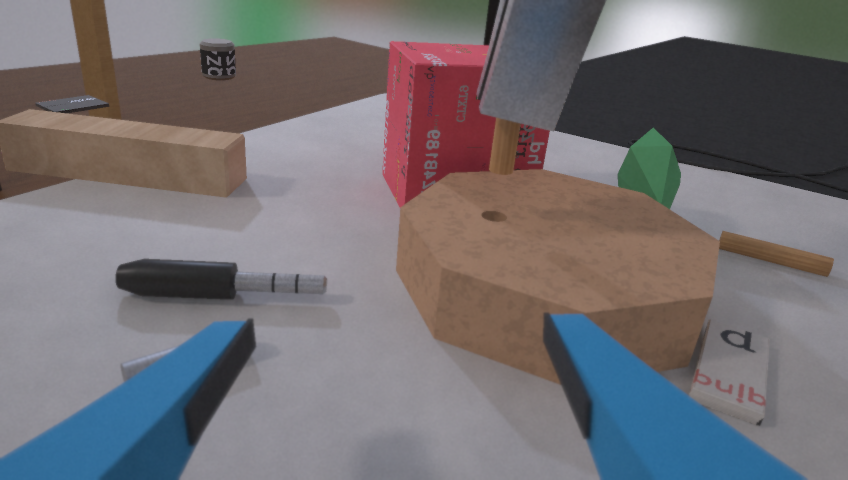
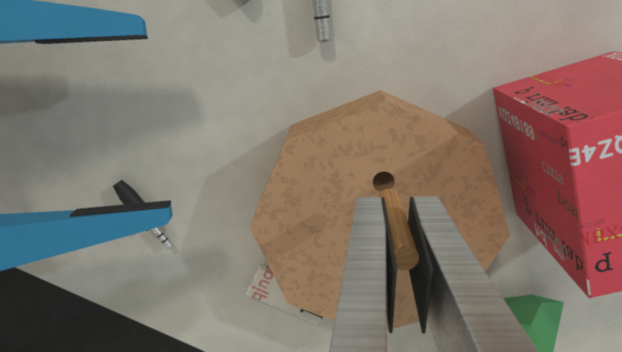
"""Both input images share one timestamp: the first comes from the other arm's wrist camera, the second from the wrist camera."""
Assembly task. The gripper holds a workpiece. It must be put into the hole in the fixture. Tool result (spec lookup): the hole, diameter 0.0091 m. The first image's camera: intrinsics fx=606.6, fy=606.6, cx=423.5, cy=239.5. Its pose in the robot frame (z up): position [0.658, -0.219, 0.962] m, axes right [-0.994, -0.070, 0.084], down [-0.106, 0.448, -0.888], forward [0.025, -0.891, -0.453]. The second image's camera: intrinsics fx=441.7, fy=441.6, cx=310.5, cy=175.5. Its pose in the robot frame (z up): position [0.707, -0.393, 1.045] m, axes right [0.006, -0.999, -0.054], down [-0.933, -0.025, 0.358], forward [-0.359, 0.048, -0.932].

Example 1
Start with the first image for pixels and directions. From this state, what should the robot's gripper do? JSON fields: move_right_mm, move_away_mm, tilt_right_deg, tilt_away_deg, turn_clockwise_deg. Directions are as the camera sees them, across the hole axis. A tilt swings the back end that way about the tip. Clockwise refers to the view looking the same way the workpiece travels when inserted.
{"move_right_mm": 0.0, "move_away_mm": -0.1, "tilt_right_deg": 0, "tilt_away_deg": 0, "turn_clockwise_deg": 0}
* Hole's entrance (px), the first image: [494, 216]
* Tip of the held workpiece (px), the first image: [501, 170]
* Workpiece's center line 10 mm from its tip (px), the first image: [505, 142]
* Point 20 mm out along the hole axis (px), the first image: [502, 162]
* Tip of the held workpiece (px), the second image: [388, 198]
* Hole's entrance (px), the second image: [383, 181]
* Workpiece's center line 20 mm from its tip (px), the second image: [394, 222]
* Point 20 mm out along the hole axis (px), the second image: [388, 201]
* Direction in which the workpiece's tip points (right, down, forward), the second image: [0.05, -0.36, 0.93]
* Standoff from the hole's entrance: 17.1 mm
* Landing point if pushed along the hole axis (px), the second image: [383, 181]
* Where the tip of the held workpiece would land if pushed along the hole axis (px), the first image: [494, 216]

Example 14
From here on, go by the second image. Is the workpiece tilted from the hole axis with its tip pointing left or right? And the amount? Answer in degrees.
0°
